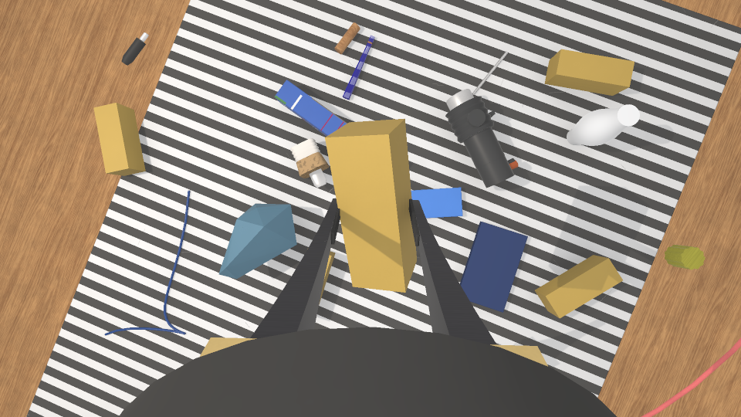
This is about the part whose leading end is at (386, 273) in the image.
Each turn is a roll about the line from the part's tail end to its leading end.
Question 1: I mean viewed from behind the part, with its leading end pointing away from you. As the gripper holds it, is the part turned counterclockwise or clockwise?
clockwise
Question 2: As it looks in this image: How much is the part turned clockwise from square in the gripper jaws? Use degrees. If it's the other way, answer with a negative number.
17
